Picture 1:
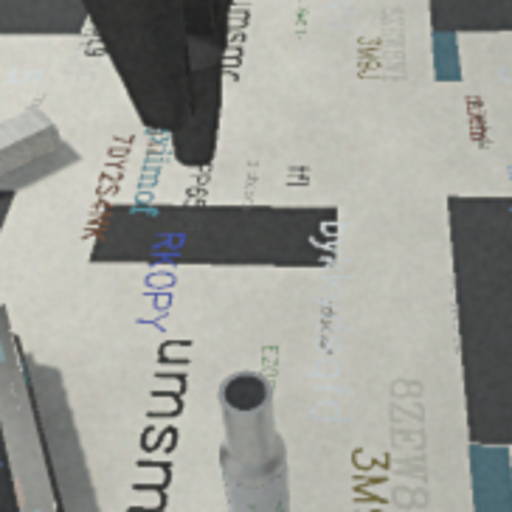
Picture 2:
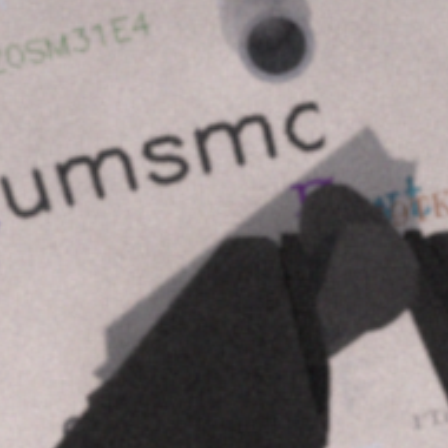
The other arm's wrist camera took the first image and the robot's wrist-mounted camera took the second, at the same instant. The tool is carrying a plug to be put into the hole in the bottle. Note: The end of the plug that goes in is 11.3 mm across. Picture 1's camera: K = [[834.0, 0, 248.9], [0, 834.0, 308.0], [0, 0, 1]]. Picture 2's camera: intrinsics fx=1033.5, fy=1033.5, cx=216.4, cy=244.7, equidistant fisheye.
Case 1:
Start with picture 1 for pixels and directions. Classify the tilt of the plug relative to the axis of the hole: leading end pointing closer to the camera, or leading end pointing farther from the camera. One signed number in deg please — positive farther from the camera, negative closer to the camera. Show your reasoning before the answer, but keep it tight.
Leading end at [194, 153]
20 mm back along its center line: [192, 72]
If it were straight, that would be at [182, 71]
The difference has a component of 1.8 px closer to the camera
At about 2.97 px/mm, that's 1.8 / 2.97 = 0.6 mm
Its tail end leans asin(0.6 / 20) = 2° that way, so its leading end points farther from the camera
=> 2
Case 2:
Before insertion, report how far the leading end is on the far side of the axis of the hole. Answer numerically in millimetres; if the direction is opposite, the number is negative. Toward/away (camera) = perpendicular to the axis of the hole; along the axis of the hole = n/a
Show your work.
Leading end at [194, 153], hole at [245, 392]
Gap along the axis ≈ 86.2 mm
Pushed straight in, it lands at [228, 390]
Its miss has a component of 4.2 px farther from the camera
Scale that way ≈ 2.86 px/mm
Offset = 4.2 / 2.86 = 1.5 mm
=> 1.5
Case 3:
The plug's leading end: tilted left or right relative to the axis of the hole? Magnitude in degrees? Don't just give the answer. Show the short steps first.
Leading end at [194, 153]
20 mm back along its center line: [192, 72]
If it were straight, that would be at [182, 71]
The difference has a component of 9.2 px right
At about 5.24 px/mm, that's 9.2 / 5.24 = 1.8 mm
Its tail end leans asin(1.8 / 20) = 5° that way, so its leading end points left
=> left, 5 deg
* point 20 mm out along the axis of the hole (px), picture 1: [240, 349]
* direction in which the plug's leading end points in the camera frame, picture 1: [-0.03, 0.64, 0.77]
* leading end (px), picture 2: [333, 216]
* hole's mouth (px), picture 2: [276, 45]
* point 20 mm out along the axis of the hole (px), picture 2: [285, 66]
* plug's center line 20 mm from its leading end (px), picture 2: [355, 265]
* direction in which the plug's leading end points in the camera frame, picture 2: [-0.01, -0.29, 0.96]
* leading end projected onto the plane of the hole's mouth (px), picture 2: [279, 69]
